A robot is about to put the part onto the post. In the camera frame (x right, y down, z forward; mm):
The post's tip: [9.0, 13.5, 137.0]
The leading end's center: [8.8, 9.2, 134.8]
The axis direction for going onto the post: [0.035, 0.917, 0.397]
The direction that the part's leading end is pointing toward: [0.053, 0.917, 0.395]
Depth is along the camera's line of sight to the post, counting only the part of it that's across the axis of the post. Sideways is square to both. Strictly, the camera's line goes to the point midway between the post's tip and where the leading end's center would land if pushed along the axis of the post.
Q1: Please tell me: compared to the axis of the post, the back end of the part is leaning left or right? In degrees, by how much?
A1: 1° left
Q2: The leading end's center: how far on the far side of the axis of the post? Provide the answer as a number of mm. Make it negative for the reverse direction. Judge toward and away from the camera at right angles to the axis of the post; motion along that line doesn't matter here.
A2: 0
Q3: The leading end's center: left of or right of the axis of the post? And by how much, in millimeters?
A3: 0 mm
